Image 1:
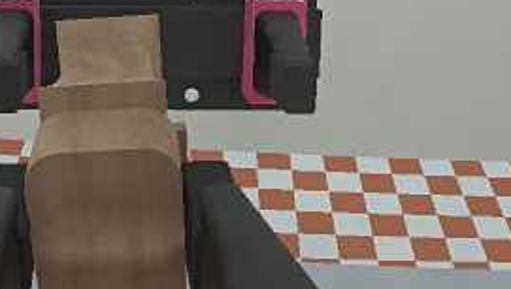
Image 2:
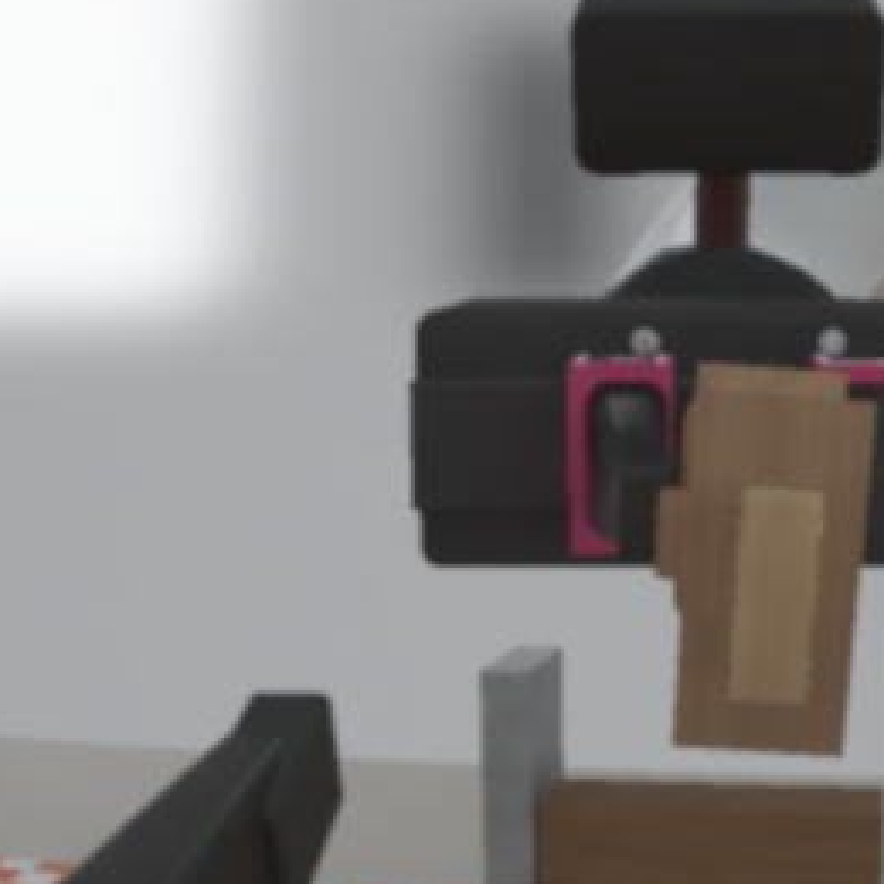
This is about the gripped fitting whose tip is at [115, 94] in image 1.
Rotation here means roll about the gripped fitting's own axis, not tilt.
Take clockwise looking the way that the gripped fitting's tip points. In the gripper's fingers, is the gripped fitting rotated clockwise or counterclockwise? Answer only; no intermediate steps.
counterclockwise

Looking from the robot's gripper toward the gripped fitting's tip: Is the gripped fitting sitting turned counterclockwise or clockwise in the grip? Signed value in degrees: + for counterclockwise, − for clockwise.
+4

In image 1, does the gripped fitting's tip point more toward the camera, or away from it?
away

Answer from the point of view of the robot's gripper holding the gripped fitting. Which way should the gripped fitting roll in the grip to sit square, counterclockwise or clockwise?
clockwise
